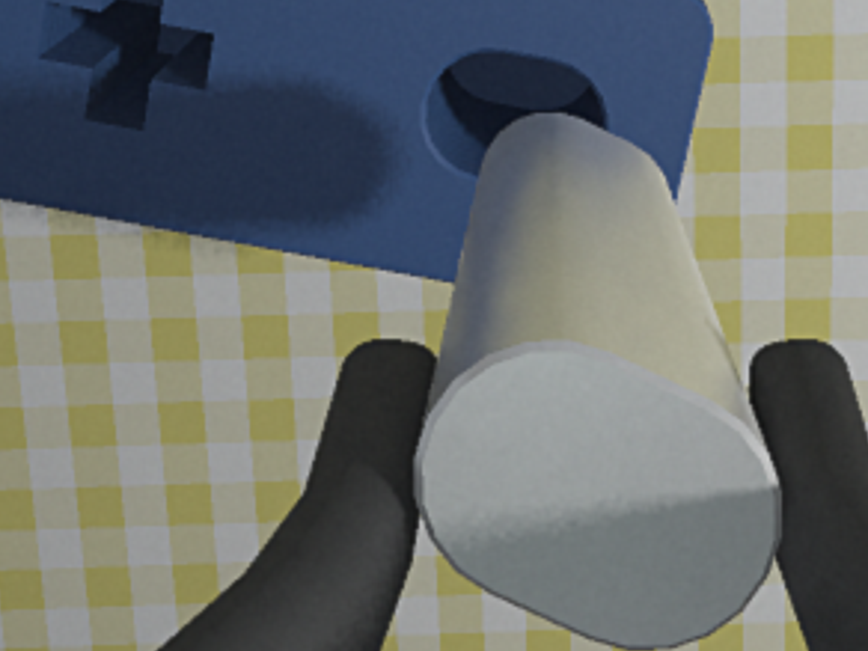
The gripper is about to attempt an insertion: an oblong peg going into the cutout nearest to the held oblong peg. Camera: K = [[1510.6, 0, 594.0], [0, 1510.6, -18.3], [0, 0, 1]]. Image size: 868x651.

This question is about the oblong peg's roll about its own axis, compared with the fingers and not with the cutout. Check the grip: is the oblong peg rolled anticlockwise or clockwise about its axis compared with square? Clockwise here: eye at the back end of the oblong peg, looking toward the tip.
clockwise

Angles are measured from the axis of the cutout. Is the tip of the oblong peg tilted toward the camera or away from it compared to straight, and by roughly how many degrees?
Away from the camera, 7°

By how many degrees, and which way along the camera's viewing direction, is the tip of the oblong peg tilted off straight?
7° away from the camera

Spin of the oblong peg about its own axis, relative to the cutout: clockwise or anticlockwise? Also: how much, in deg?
clockwise, 15 degrees
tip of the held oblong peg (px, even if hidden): (574, 193)
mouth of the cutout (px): (514, 121)
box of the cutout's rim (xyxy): [425, 53, 602, 187]
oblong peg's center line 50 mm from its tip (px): (584, 314)
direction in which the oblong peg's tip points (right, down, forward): [-0.03, -0.08, 1.00]
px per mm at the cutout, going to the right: 7.1
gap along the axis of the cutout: 30.4 mm
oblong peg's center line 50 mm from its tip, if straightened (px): (578, 383)
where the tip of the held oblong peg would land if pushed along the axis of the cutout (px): (573, 120)
